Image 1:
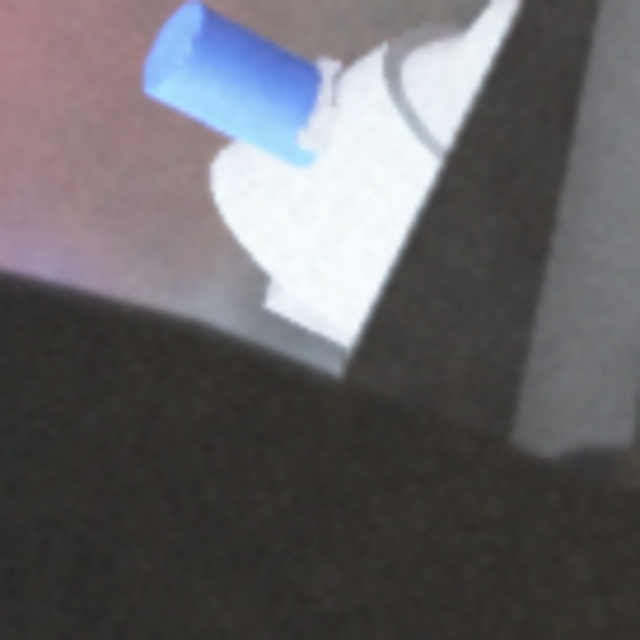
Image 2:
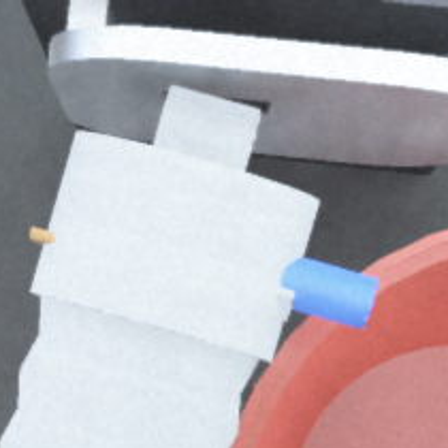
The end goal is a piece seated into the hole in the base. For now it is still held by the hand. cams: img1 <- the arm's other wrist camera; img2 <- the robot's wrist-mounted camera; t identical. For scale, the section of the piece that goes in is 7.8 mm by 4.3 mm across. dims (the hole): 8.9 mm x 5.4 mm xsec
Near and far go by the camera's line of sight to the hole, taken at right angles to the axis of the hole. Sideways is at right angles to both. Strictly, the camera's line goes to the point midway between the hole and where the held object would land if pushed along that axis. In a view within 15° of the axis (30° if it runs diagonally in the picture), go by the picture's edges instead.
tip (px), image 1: [339, 300]
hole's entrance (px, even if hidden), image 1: [363, 186]
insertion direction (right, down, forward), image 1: [-0.52, 0.51, 0.68]
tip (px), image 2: [216, 102]
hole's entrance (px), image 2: [216, 102]
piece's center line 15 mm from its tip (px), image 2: [165, 276]
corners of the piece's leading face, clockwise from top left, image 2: [170, 84], [262, 109], [260, 119], [171, 94]
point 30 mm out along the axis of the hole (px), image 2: [175, 442]
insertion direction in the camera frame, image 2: [0.11, -0.99, -0.08]
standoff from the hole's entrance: 1.3 mm
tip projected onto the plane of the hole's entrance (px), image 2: [218, 86]
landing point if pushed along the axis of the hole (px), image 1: [329, 310]

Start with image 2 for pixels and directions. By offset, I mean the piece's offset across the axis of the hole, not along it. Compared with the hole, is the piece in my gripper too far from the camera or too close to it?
It's too close to the camera.

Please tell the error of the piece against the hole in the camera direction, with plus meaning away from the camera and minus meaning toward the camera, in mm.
-7.0 mm
